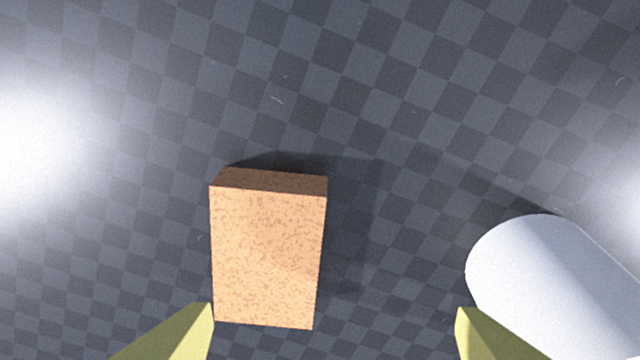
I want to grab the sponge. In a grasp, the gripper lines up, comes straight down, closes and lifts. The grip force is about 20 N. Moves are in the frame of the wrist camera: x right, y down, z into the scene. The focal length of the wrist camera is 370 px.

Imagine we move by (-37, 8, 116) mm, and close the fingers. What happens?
It's held firmly, and lifts cleanly.
